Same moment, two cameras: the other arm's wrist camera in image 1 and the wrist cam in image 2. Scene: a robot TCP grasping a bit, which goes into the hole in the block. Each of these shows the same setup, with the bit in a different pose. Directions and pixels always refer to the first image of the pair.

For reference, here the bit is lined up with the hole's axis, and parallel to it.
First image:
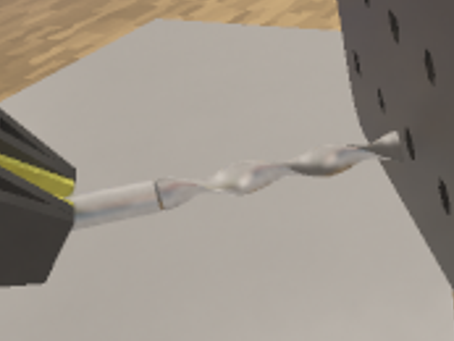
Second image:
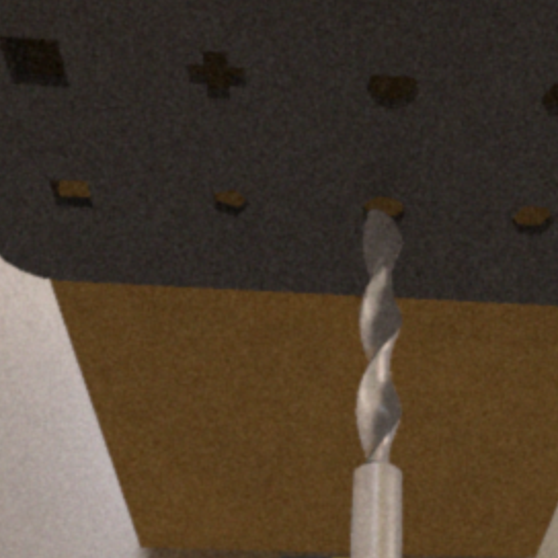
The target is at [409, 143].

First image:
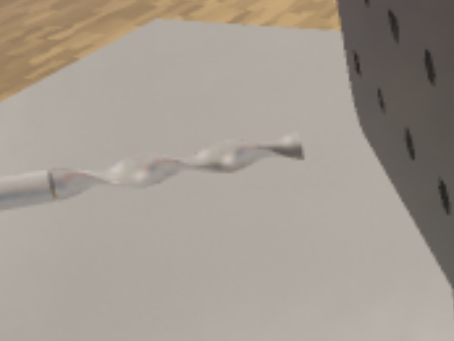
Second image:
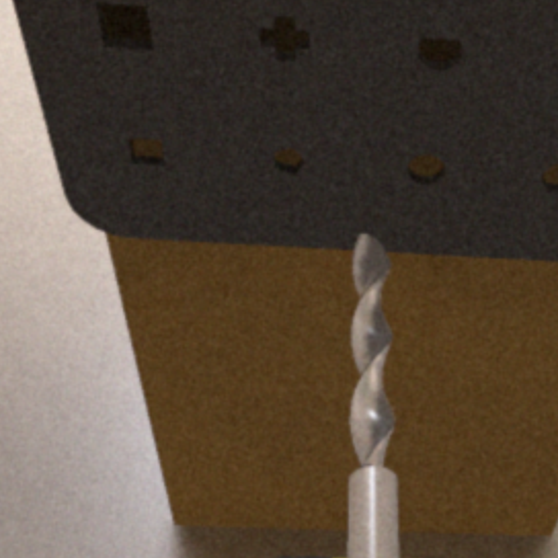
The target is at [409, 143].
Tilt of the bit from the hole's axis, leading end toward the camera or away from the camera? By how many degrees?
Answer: 2° away
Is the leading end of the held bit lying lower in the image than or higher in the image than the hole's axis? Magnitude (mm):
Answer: 3 mm higher
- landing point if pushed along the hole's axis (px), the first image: [398, 125]
